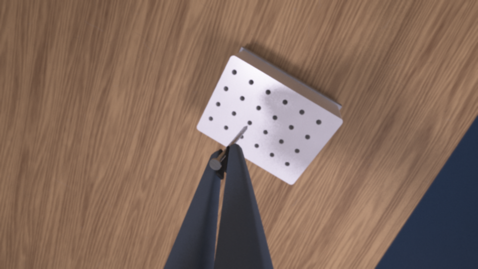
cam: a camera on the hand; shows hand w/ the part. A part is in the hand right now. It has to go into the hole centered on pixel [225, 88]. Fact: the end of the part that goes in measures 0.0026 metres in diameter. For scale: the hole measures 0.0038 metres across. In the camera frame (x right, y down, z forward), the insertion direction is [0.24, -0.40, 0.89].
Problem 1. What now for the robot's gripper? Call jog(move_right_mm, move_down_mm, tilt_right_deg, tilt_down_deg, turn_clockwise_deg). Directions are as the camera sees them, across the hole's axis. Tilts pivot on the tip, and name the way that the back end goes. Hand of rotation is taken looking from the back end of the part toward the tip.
jog(-26.1, -10.5, 6, 0, 0)

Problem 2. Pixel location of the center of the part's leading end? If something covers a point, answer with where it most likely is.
(247, 125)

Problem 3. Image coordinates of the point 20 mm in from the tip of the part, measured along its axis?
(236, 139)

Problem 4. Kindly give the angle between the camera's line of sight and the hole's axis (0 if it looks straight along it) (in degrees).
22

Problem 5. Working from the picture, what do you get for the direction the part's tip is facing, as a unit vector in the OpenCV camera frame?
[0.33, -0.39, 0.86]

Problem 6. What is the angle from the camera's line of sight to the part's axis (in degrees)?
28

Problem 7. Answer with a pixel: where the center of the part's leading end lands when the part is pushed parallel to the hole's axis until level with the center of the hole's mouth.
(259, 104)
